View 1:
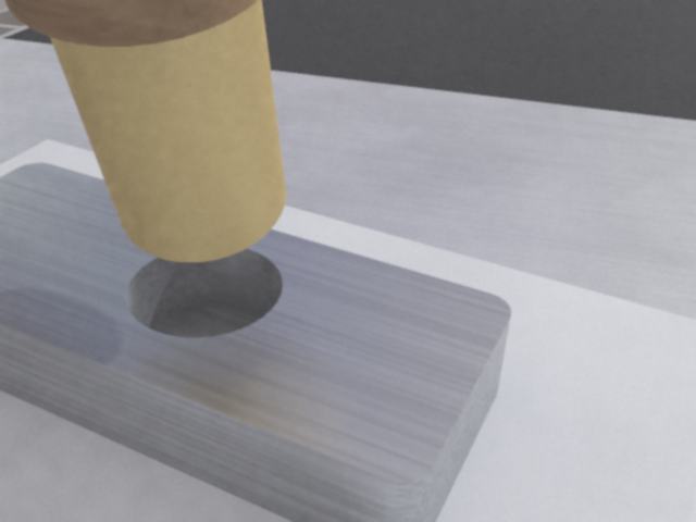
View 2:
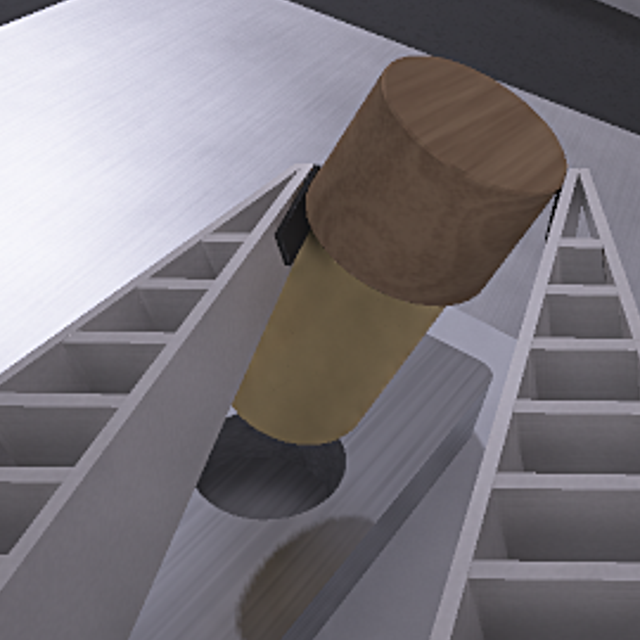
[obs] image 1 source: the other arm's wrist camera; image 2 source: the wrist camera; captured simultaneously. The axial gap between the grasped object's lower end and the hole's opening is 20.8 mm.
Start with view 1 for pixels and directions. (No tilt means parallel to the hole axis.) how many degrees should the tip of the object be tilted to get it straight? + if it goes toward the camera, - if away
+14°

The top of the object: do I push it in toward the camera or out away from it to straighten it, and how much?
Out away from the camera, 14 degrees

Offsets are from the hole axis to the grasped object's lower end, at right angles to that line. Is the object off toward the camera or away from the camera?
toward the camera

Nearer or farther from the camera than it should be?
nearer

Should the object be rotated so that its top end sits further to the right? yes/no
yes

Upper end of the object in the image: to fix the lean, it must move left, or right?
right
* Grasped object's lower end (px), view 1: (203, 198)
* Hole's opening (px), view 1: (205, 287)
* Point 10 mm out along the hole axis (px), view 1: (200, 244)
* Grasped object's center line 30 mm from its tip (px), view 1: (168, 58)
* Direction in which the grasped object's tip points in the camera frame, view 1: [0.03, 0.64, 0.76]
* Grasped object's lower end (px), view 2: (297, 383)
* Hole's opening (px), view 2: (271, 460)
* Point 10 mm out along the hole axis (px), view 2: (279, 426)
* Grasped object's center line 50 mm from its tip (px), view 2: (415, 213)
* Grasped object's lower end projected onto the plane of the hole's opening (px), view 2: (278, 455)
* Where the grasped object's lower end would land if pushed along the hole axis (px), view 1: (213, 290)
